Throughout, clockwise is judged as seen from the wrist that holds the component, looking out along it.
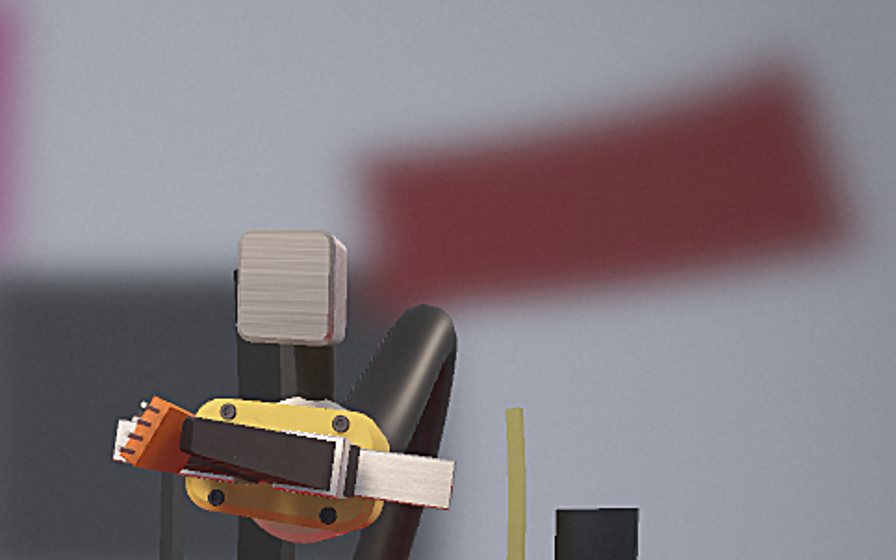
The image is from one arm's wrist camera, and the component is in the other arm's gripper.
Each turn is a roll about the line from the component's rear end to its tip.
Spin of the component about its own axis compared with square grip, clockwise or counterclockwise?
Counterclockwise
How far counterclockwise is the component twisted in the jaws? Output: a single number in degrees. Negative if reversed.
+24
